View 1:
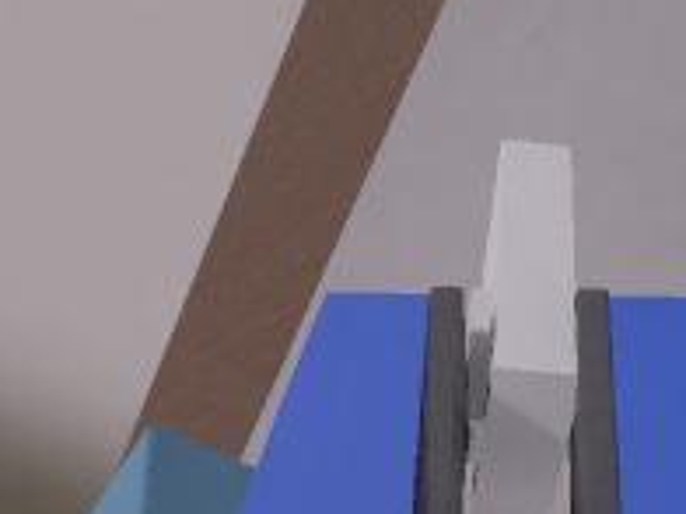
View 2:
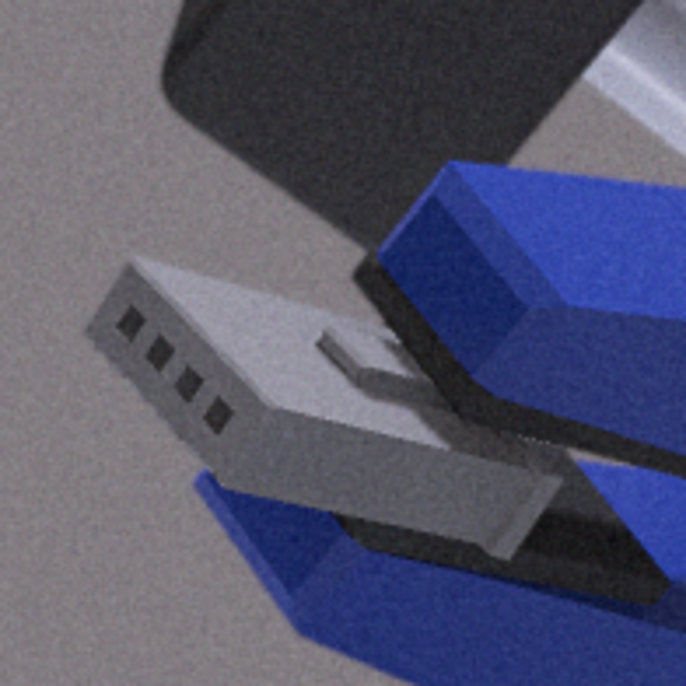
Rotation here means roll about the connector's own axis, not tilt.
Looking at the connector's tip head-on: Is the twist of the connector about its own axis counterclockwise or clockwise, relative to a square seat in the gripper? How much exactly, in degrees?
counterclockwise, 6.6°
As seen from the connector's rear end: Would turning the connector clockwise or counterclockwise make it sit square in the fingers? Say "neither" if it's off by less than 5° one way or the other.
counterclockwise
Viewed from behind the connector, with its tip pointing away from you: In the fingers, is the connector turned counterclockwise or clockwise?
clockwise
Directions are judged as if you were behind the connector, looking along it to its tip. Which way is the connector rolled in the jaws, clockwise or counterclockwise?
clockwise
